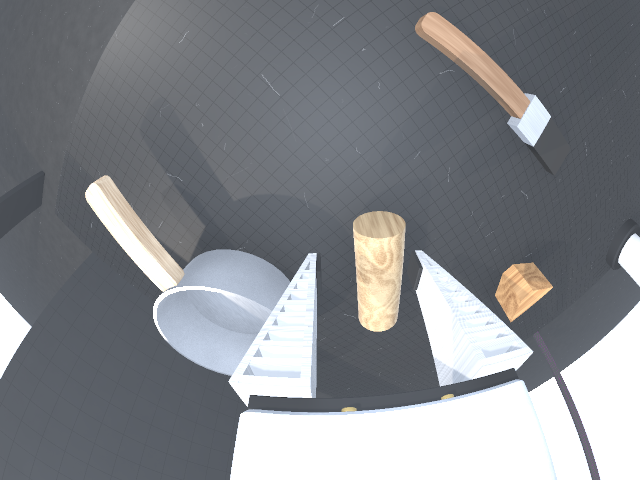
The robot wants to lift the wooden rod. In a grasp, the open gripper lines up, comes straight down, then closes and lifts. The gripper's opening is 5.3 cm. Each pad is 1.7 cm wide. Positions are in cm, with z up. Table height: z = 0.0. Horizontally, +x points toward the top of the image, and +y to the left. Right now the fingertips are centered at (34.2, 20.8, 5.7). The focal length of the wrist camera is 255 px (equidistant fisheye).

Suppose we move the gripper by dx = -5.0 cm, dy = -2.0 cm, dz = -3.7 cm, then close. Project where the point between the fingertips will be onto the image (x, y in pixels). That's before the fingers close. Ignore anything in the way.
(377, 282)

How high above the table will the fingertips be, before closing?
2.1 cm

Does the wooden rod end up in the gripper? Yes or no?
Yes
